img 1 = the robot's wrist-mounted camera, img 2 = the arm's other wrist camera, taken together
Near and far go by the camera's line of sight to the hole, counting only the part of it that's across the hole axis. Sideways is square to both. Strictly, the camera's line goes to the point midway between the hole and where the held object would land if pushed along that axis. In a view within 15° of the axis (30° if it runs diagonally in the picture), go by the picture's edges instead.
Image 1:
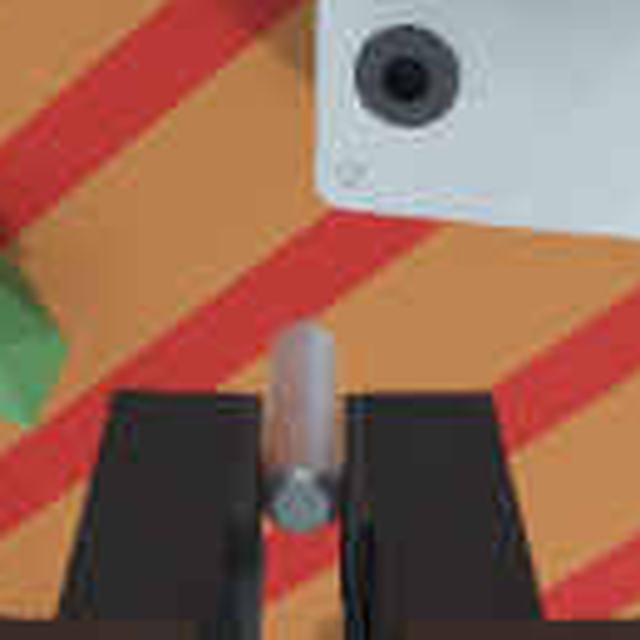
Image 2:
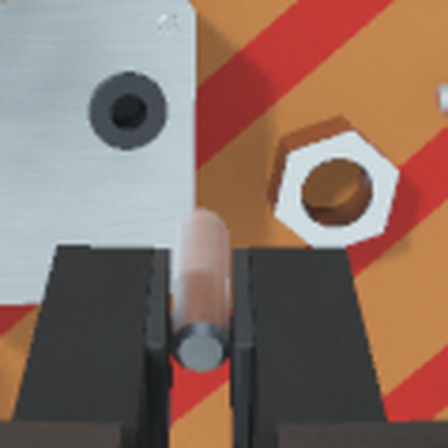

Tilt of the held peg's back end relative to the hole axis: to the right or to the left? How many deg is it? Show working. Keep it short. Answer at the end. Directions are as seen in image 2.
Tip at (201, 228)
30 mm back along its center line: (200, 348)
If it were straight, that would be at (257, 324)
The difference has a component of 61.5 px to the left
At about 9.01 px/mm, that's 61.5 / 9.01 = 6.8 mm
Its back end leans asin(6.8 / 30) = 13° that way, so its tip points to the right
Final answer: 13° left
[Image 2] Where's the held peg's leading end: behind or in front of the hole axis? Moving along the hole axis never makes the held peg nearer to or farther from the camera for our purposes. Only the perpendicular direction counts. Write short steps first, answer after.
Image 2: tip at (201, 228), hole at (128, 112)
Image 1: tip at (303, 348), hole at (406, 79)
Let g be the gap along the axis, d the offset away from image 2's camera, and s the offset to the right in image 2
s ≈ 1.0 mm
In image 2 it looks 18.5 mm out along the axis: 0.29 g + 0.96 d - 0.01 s = 18.5
In image 1 it looks 29.4 mm out along the axis: 0.37 g - 0.62 d + 0.69 s = 29.4
Solving: g = 73.0 mm, d = -2.8 mm
Final answer: In front
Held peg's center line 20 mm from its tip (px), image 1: (302, 443)
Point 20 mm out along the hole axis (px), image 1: (383, 130)
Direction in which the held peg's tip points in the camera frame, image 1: [-0.02, -0.32, 0.95]
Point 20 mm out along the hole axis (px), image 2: (144, 141)
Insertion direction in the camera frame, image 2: [-0.23, -0.23, 0.95]
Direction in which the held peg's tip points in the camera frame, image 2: [-0.02, -0.32, 0.95]
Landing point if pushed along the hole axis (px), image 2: (126, 97)
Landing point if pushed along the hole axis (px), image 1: (408, 99)
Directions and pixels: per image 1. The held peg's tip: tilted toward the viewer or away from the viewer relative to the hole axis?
Away
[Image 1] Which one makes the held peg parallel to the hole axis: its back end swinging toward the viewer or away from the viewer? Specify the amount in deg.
9° away
